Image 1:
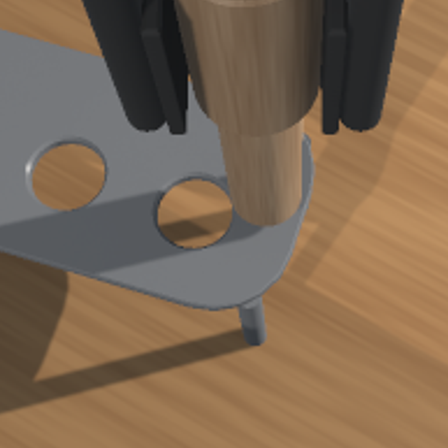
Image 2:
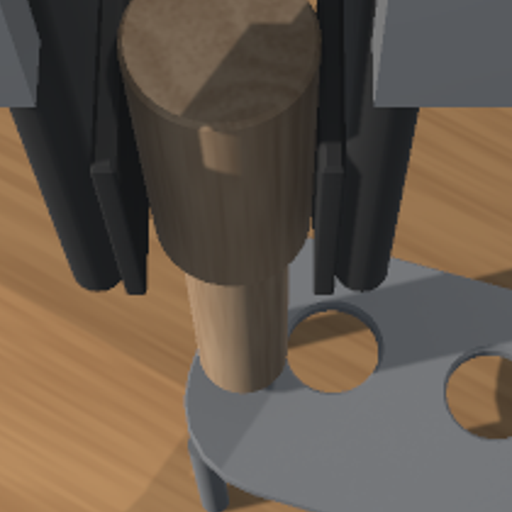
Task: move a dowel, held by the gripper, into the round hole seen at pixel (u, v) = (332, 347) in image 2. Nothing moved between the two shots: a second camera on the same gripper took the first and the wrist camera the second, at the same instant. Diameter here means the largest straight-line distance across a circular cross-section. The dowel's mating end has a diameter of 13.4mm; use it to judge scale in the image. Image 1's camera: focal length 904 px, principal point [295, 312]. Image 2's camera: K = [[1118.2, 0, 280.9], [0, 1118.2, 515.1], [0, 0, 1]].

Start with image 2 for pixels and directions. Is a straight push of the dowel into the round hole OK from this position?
Not yet. Move the dowel 0.0137 m right and 0.0024 m away from the camera. Then push it straight in.
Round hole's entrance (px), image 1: [194, 210]
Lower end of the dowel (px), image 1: [266, 193]
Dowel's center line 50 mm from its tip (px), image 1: [253, 43]
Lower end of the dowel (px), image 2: [243, 352]
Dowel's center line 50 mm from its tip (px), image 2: [229, 171]
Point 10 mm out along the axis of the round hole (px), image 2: [335, 319]
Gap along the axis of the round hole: 0.0032 m
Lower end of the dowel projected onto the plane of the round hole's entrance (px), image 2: [244, 360]
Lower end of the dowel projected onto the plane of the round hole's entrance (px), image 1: [266, 199]
